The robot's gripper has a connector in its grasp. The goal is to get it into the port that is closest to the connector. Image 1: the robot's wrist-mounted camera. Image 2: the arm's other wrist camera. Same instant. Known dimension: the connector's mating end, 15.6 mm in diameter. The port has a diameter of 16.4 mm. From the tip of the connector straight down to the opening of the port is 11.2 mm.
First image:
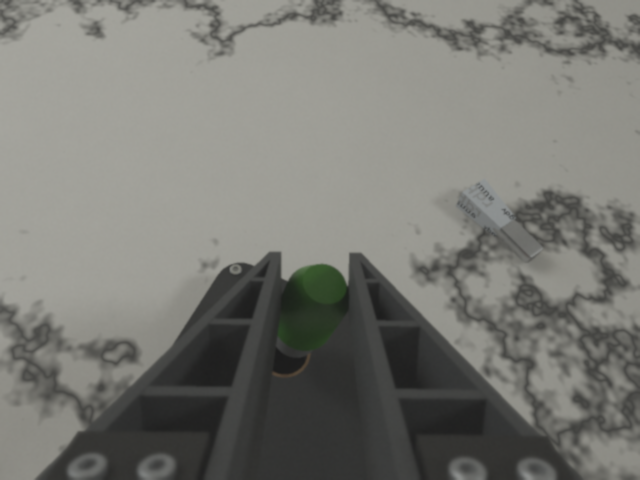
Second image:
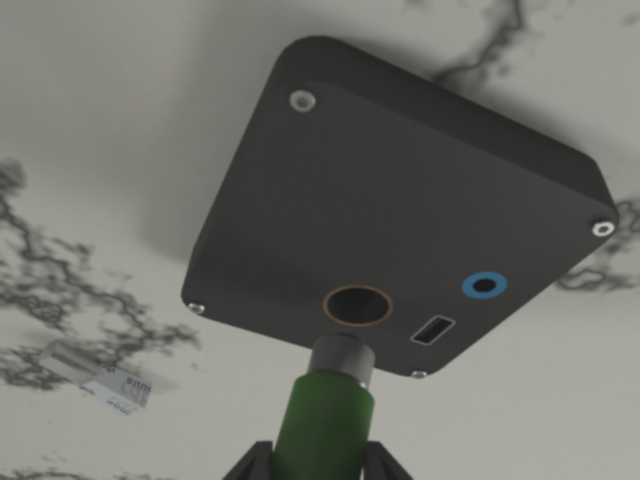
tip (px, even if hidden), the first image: (293, 338)
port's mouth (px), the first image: (284, 352)
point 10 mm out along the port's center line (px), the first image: (285, 342)
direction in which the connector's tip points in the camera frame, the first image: [-0.25, 0.52, 0.82]
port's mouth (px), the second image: (357, 306)
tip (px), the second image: (346, 344)
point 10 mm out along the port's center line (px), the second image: (357, 338)
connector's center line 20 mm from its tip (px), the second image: (327, 418)
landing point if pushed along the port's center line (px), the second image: (347, 308)
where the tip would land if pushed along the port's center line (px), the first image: (292, 349)
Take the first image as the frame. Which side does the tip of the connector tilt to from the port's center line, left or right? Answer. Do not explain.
left
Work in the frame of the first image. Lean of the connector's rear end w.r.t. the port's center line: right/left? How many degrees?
10° right
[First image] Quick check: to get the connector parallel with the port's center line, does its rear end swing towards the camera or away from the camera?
towards
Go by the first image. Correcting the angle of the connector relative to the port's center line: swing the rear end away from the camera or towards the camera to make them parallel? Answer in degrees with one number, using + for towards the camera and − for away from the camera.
2
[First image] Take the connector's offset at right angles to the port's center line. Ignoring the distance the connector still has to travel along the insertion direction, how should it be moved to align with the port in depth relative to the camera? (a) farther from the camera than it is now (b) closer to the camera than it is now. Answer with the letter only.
b
